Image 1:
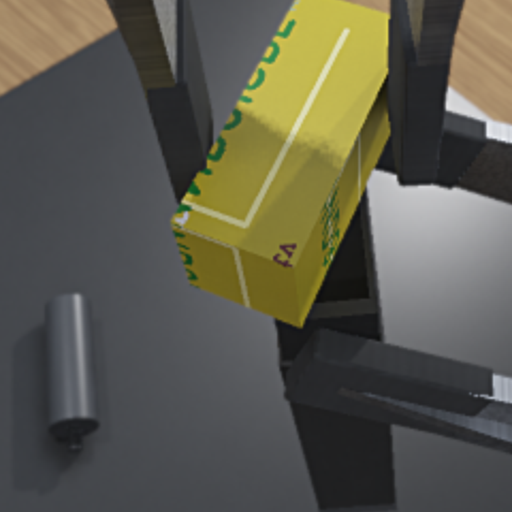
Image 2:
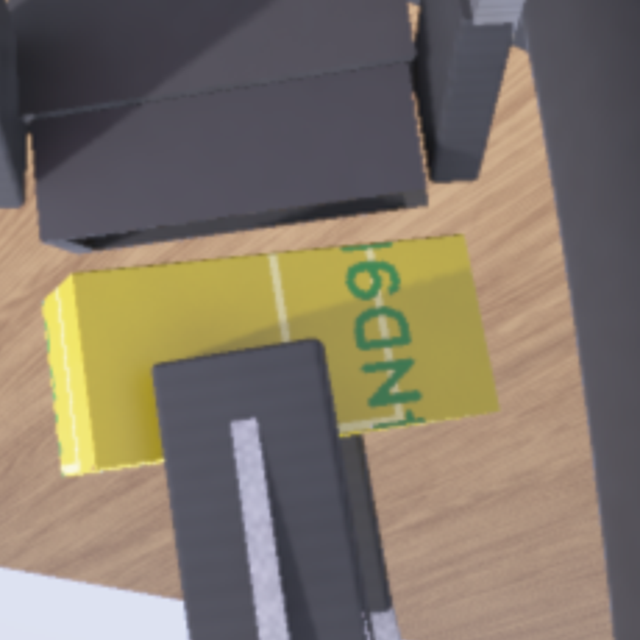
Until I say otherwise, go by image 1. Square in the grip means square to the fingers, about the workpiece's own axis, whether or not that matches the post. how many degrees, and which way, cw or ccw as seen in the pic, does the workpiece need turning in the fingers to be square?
27.2° ccw
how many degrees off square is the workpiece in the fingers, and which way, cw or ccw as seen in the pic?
27.2° cw
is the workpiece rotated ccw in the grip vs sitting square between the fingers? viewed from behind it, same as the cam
no
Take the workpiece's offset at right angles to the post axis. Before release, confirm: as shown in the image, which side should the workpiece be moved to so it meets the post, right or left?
Right
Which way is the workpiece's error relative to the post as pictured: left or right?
Left
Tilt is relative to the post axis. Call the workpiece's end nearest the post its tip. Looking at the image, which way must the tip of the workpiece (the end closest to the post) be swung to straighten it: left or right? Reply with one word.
right
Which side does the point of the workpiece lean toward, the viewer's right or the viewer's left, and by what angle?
The viewer's left, 2.5°
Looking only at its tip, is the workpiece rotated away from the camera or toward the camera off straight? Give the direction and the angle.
Away from the camera, 2.4°
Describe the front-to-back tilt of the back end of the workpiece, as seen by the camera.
Leaning toward the camera
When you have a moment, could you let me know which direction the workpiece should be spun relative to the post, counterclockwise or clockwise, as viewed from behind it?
Counterclockwise
